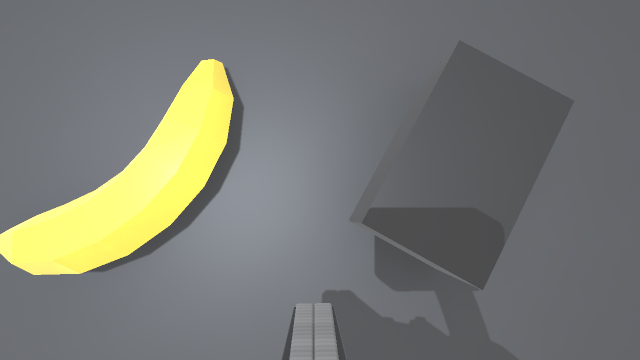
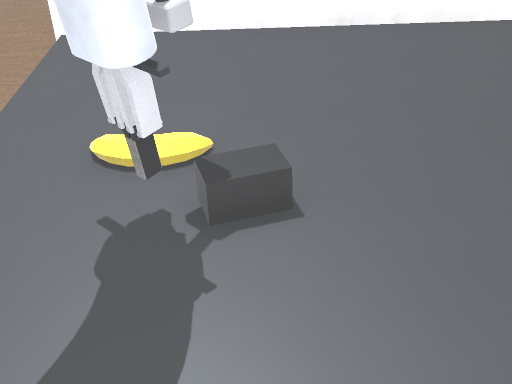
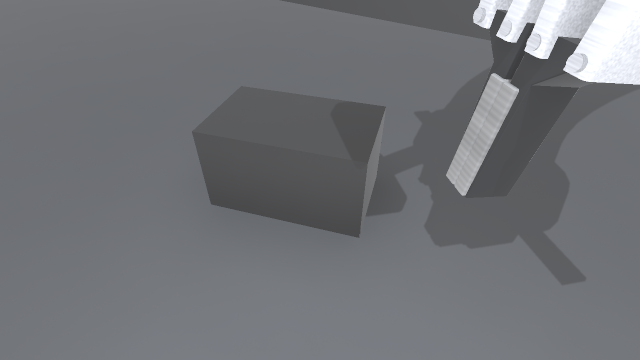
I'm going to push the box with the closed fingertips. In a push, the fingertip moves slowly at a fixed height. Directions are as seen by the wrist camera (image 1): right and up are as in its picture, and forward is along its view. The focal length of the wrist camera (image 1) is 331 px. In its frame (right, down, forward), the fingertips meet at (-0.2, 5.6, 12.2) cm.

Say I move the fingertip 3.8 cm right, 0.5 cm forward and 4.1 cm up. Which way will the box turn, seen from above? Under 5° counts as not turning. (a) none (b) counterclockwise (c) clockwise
a

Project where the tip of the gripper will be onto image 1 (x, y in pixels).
(414, 219)

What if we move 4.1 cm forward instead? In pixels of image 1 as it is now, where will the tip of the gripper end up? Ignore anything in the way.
(315, 293)
